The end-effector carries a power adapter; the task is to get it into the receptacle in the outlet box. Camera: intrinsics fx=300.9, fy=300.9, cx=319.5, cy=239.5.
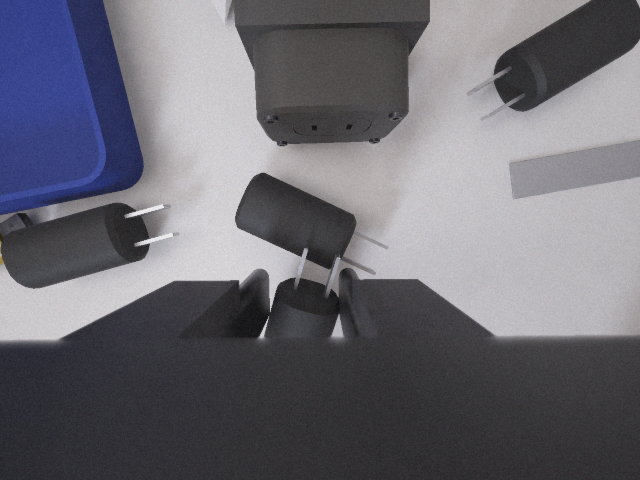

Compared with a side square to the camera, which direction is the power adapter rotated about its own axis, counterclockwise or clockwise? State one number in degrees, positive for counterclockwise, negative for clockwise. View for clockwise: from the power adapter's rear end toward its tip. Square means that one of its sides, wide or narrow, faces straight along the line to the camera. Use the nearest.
-4
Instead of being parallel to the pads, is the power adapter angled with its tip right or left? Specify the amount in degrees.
Right, 16 degrees
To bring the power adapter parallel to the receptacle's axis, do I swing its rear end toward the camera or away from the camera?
Toward
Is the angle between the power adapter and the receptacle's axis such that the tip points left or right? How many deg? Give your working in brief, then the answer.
Tip at (322, 250)
30 mm back along its center line: (302, 317)
If it were straight, that would be at (325, 325)
The difference has a component of 22.9 px left
At about 2.47 px/mm, that's 22.9 / 2.47 = 9.3 mm
Its rear end leans asin(9.3 / 30) = 18° that way, so its tip points right
=> Right, 18 degrees
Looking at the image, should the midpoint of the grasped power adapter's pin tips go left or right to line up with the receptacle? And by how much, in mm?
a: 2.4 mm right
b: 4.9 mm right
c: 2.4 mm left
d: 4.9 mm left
b
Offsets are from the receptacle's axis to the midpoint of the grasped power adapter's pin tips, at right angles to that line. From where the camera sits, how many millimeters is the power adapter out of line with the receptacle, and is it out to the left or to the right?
4.9 mm, to the left
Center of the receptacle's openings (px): (331, 127)
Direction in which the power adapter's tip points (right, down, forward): [0.27, -0.93, -0.26]
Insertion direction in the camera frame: [-0.03, -0.99, -0.09]
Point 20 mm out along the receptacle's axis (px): (333, 182)
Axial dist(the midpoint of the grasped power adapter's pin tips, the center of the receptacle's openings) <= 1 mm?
No
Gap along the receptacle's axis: 45.5 mm
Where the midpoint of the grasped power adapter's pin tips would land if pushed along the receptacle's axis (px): (318, 129)
